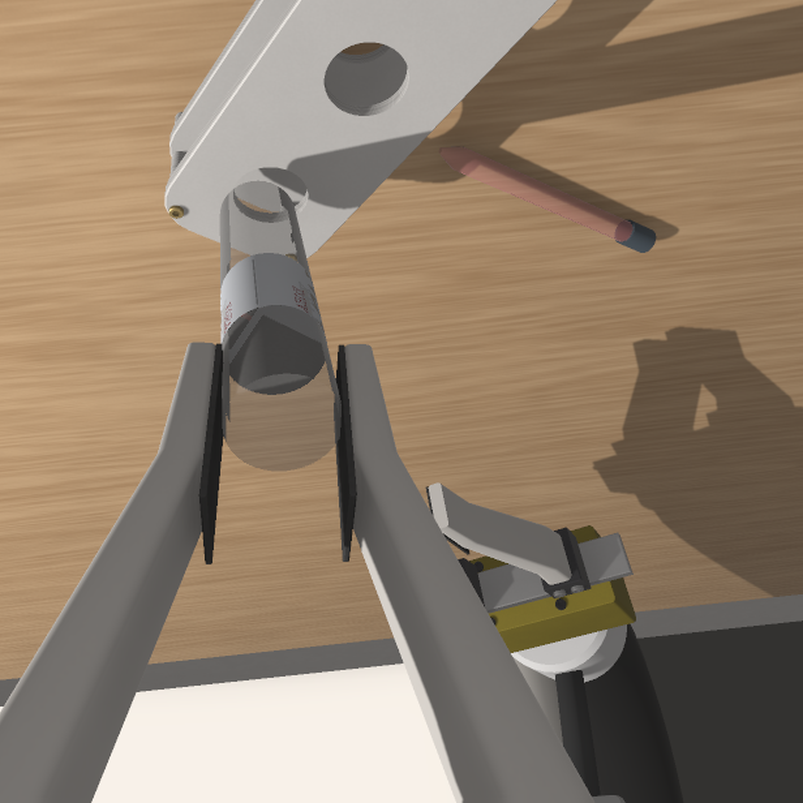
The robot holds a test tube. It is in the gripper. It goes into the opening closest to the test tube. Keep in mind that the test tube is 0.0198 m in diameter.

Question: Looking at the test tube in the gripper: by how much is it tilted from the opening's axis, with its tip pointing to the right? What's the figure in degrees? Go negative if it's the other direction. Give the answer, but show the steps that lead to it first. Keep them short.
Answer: Tip at (257, 215)
50 mm back along its center line: (269, 306)
If it were straight, that would be at (259, 374)
The difference has a component of 10.9 px to the right
At about 4.68 px/mm, that's 10.9 / 4.68 = 2.3 mm
Its tail end leans asin(2.3 / 50) = 3° that way, so its tip points to the left
Final answer: -3

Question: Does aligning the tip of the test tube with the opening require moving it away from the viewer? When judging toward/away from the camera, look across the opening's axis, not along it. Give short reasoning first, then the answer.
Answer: Tip at (257, 215), opening at (270, 196)
Gap along the axis ≈ 12.4 mm
Pushed straight in, it lands at (257, 183)
Its miss has a component of 12.7 px toward the viewer
Scale that way ≈ 2.73 px/mm
Offset = 12.7 / 2.73 = 4.7 mm
Final answer: Yes

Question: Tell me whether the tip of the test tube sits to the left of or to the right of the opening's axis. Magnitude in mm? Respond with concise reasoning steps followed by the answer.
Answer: Tip at (257, 215), opening at (270, 196)
Gap along the axis ≈ 12.4 mm
Pushed straight in, it lands at (257, 183)
Its miss has a component of 13.0 px to the left
Scale that way ≈ 3.67 px/mm
Offset = 13.0 / 3.67 = 3.5 mm
Final answer: 3.5 mm left

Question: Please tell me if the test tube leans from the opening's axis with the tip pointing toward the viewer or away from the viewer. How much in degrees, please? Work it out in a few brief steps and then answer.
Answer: If it were straight, the test tube would be seen about 44° from end-on
It's seen about 22° from end-on
Its tail end leans 44 - 22 = 22° toward the viewer, so its tip points away from the viewer
Final answer: 22° away

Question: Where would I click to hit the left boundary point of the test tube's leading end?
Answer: (223, 216)

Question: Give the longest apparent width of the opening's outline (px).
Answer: 75

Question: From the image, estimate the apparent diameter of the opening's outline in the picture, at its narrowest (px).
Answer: 55

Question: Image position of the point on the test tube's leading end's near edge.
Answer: (256, 183)

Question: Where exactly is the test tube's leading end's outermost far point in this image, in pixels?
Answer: (259, 246)

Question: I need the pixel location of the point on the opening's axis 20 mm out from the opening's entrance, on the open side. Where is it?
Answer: (272, 249)
